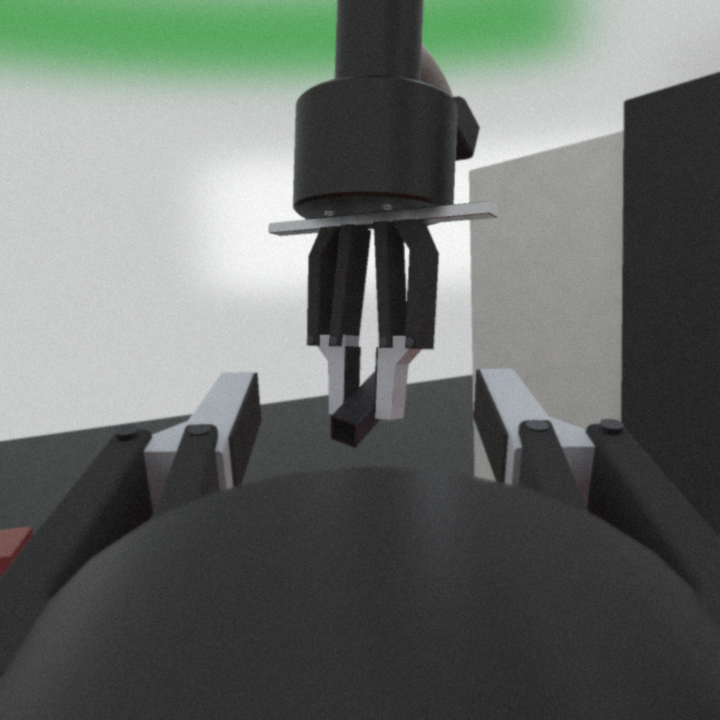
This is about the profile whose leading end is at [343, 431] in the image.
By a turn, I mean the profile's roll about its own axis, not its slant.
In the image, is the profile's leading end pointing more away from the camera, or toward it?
Toward
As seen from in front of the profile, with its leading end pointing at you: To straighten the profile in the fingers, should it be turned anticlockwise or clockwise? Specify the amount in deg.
16° anticlockwise
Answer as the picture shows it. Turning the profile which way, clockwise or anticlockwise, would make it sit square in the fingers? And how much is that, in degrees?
16° anticlockwise
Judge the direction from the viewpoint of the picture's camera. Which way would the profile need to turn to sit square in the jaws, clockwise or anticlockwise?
Anticlockwise
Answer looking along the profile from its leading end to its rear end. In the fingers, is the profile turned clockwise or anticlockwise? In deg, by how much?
16° clockwise
